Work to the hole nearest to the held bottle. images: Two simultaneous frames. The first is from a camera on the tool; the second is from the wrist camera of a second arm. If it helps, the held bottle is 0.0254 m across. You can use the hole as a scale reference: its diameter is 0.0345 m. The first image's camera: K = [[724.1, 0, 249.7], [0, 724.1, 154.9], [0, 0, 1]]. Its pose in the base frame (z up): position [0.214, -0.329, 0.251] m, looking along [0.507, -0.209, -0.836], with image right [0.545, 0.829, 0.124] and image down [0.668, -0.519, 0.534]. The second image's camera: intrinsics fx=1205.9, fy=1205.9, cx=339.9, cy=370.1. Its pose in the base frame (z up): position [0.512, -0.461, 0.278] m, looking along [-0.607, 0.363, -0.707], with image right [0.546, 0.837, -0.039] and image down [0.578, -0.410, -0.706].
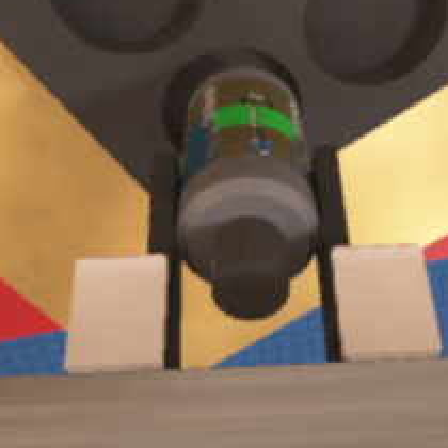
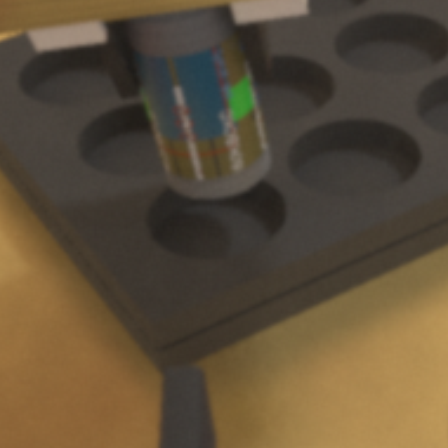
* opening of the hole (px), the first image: [232, 112]
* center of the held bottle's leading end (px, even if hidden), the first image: [243, 114]
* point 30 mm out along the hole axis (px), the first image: [247, 181]
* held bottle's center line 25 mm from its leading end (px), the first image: [245, 172]
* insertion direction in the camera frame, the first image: [-0.12, -0.53, 0.84]
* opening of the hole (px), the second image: [216, 213]
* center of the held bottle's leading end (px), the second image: [220, 173]
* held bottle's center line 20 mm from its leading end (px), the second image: [202, 101]
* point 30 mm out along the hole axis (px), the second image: [201, 108]
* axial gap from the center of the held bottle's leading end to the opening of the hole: 8.8 mm
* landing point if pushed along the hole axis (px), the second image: [224, 203]
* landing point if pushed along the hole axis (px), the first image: [238, 96]
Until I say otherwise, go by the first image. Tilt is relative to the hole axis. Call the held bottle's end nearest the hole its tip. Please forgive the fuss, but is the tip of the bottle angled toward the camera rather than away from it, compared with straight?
No
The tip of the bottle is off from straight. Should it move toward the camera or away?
toward
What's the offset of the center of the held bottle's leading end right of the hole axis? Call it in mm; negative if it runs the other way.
2.3
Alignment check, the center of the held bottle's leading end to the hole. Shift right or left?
left
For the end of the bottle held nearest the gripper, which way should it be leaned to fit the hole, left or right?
right
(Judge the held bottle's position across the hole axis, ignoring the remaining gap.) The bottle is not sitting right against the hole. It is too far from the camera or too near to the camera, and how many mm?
Too near to the camera, by 3.9 mm.
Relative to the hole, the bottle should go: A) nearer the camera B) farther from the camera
B
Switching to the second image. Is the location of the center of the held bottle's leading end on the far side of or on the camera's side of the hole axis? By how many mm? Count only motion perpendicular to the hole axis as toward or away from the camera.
3.9 mm to the far side
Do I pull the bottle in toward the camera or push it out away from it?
Pull it in toward the camera, 3.9 mm.
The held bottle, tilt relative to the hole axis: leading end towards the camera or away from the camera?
towards
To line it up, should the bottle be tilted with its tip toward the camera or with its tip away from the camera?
Tilt it 2° with its tip away from the camera.
